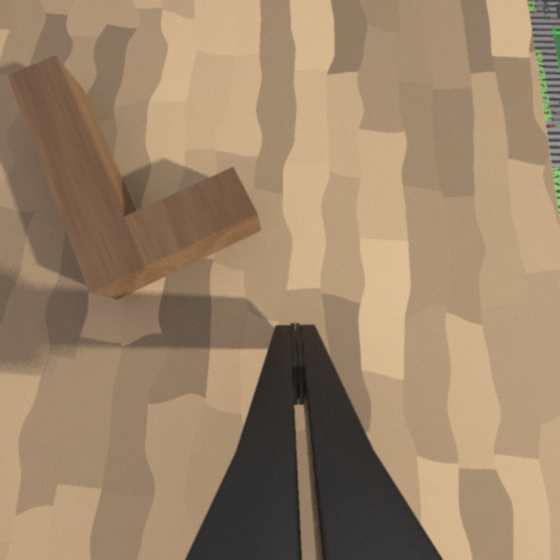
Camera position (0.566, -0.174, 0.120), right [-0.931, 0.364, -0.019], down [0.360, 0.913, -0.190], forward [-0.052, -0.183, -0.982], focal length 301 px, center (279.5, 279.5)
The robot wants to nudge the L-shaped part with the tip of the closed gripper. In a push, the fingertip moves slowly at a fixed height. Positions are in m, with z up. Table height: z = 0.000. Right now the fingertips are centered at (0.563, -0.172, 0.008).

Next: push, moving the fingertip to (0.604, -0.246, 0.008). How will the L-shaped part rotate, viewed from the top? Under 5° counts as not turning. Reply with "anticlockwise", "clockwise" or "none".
none
